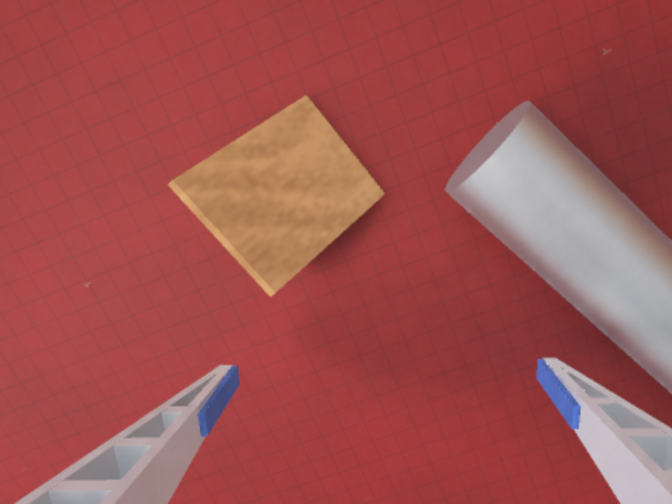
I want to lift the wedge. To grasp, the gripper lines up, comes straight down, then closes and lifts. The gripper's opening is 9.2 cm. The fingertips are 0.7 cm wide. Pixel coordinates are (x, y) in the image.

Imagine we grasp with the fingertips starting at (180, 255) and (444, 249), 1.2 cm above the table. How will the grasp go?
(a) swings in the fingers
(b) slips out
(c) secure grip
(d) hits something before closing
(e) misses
b
